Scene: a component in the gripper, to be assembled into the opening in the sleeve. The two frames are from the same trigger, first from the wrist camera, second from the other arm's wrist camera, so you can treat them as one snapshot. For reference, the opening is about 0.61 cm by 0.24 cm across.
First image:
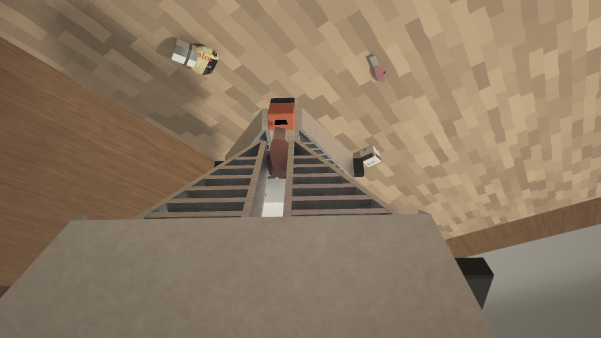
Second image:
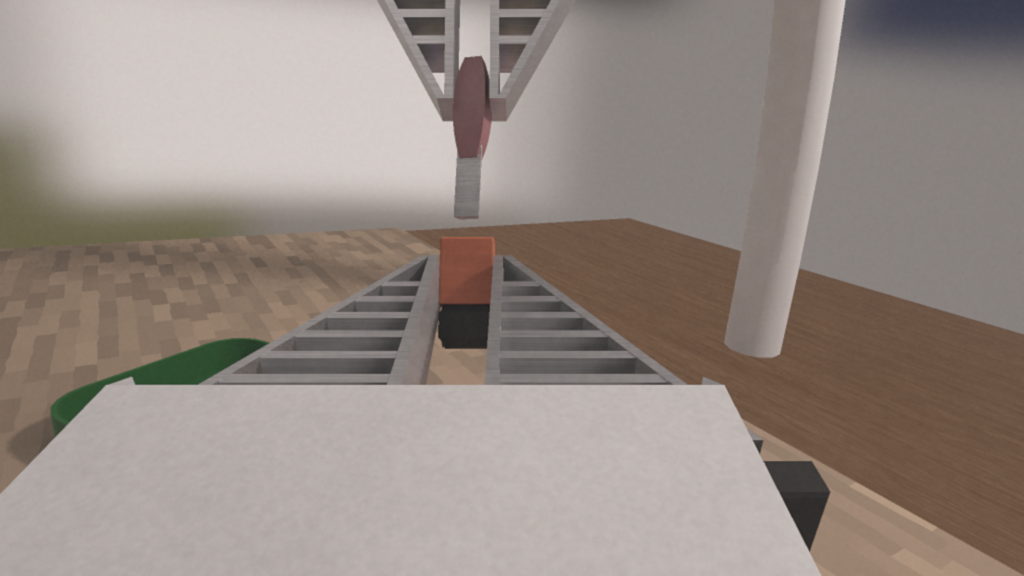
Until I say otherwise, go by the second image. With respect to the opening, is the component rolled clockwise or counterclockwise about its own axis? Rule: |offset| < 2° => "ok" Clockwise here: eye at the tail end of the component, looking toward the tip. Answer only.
Clockwise
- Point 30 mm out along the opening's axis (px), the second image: [469, 116]
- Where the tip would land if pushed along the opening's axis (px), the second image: [467, 239]
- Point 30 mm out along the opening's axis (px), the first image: [276, 152]

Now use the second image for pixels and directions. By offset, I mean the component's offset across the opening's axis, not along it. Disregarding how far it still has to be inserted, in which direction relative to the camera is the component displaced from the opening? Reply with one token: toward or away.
toward

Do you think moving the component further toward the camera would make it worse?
Yes
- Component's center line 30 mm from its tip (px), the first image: [278, 161]
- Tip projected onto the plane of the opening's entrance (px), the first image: [280, 125]
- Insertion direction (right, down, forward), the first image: [0.00, -0.49, 0.87]
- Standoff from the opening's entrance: 5.0 mm
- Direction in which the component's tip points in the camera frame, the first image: [-0.03, -0.49, 0.87]
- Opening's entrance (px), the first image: [280, 122]
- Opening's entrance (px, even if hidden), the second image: [468, 241]

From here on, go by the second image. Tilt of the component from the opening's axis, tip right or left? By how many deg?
Left, 2°
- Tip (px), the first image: [280, 129]
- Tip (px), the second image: [467, 217]
